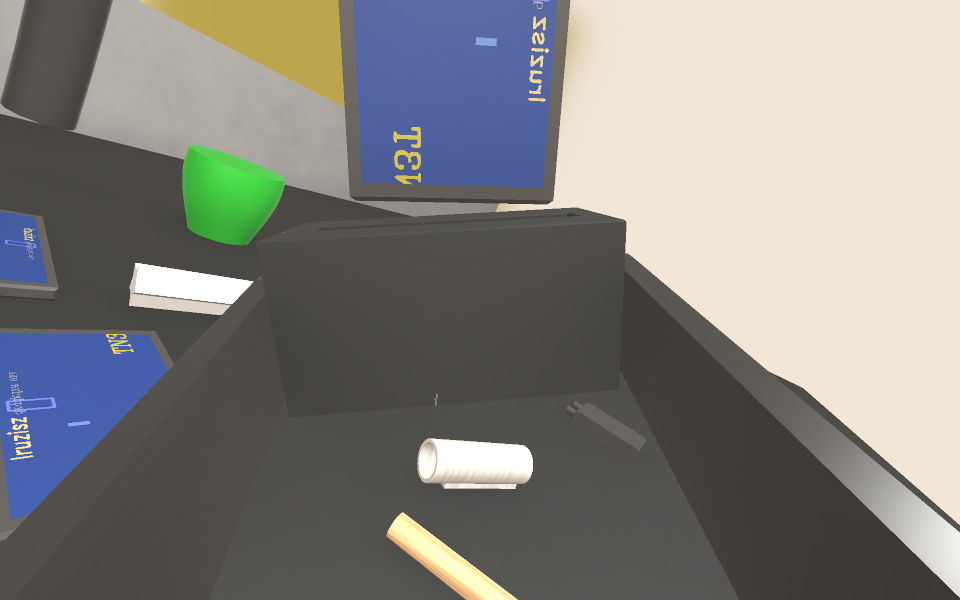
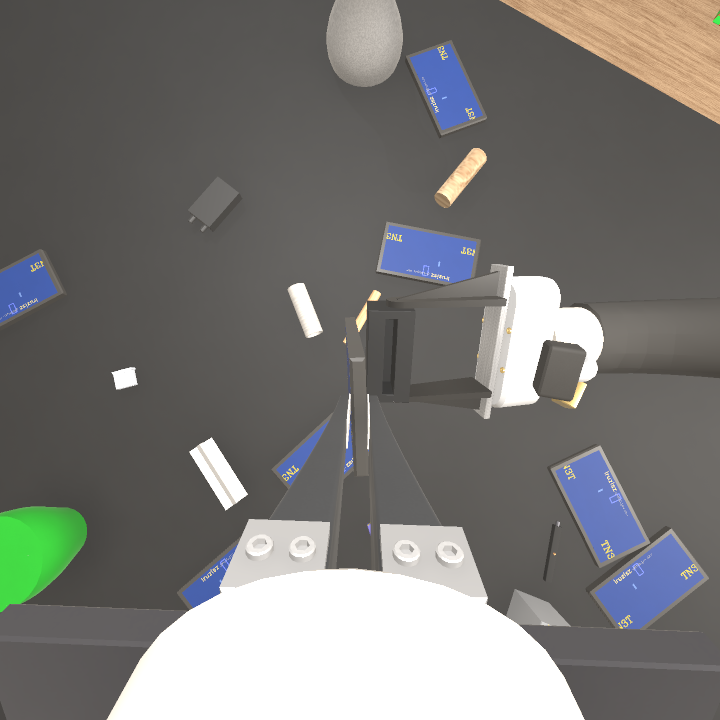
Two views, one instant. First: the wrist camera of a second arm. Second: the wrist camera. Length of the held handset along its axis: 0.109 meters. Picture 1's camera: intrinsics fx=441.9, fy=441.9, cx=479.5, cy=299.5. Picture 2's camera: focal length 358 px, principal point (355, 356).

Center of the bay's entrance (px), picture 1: (447, 221)
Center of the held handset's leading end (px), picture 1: (453, 201)
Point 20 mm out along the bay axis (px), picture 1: (441, 130)
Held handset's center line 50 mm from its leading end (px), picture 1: (456, 6)
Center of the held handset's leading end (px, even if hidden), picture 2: (351, 356)
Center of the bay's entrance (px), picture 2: (389, 358)
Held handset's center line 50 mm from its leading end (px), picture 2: (354, 378)
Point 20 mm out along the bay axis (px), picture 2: (392, 368)
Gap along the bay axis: 2.5 mm
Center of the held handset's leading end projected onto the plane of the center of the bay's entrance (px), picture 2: (351, 354)
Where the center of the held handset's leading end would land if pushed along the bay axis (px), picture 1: (454, 210)

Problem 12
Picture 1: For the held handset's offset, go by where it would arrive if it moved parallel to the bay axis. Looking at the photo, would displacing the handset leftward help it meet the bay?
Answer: Yes

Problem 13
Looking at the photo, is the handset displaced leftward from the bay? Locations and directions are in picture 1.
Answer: No

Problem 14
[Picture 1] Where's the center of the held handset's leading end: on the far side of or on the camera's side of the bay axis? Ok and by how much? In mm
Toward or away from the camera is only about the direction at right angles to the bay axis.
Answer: Far side, 28.8 mm

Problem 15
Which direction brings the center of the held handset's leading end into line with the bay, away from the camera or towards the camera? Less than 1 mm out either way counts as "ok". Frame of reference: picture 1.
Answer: Towards

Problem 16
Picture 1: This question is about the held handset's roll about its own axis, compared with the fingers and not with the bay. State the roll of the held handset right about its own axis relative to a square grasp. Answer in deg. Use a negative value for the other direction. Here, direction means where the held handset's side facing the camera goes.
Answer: 4

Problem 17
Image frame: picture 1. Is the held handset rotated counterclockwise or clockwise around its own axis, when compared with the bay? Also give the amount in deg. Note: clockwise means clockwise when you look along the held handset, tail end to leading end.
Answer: Counterclockwise, 3°

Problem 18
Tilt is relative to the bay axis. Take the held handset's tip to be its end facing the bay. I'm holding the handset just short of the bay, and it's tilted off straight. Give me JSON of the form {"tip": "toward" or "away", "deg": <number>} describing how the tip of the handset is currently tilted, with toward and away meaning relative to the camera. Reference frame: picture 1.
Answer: {"tip": "away", "deg": 2}

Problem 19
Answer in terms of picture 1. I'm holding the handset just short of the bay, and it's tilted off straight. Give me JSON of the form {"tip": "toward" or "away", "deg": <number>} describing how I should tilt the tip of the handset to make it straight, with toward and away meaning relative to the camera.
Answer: {"tip": "toward", "deg": 2}

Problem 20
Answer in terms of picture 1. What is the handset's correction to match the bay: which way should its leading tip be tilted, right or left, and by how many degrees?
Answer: Right, 5 degrees

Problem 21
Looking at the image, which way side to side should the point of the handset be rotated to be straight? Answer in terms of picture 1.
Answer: Right

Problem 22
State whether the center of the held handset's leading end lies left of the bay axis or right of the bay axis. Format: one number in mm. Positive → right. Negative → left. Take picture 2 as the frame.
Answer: -28.1

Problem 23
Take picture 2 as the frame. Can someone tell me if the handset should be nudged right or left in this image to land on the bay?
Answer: It should be nudged right.

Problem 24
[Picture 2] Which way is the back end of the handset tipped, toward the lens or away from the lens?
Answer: Toward the lens

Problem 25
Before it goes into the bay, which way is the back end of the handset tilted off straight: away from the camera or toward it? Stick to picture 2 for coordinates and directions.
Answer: The back end is tilted 4° toward the camera.
